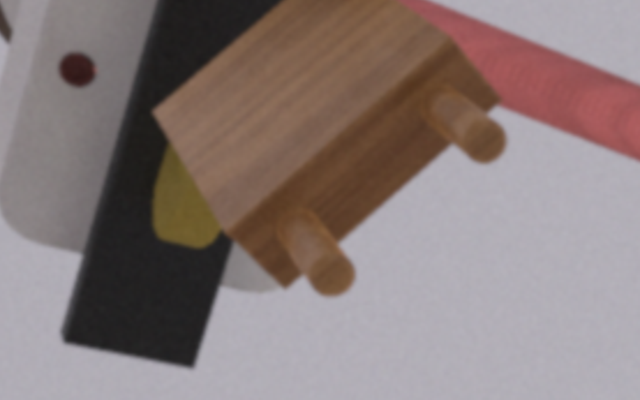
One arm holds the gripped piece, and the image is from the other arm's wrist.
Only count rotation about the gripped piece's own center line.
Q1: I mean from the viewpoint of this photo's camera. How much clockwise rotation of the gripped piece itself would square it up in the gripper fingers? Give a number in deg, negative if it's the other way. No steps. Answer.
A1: -31

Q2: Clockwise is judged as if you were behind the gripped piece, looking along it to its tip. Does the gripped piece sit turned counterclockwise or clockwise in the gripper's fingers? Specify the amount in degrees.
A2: Counterclockwise, 31°

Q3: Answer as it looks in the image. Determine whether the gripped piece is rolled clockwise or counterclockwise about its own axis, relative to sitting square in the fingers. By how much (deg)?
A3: Clockwise, 31°

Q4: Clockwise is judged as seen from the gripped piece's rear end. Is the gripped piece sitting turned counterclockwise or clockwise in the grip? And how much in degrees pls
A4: Counterclockwise, 31°
